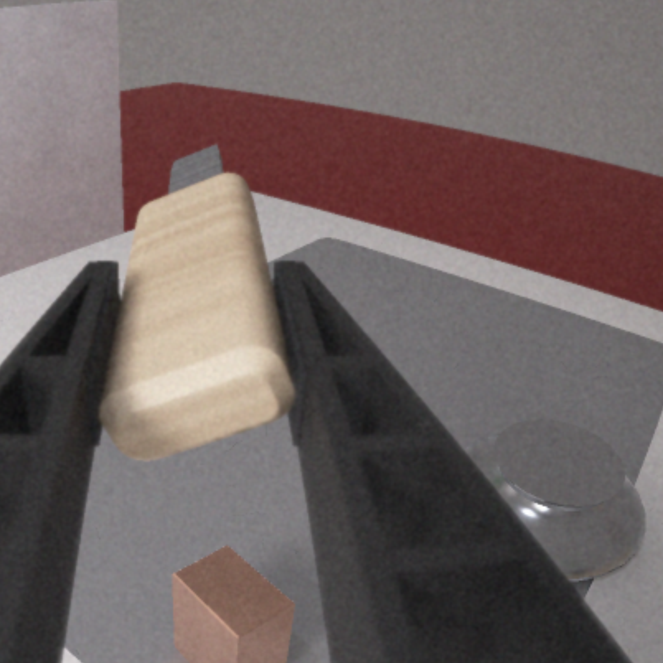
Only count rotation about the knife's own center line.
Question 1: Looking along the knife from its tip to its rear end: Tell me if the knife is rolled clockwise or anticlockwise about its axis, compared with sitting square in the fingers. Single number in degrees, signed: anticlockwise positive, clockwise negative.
-22.8
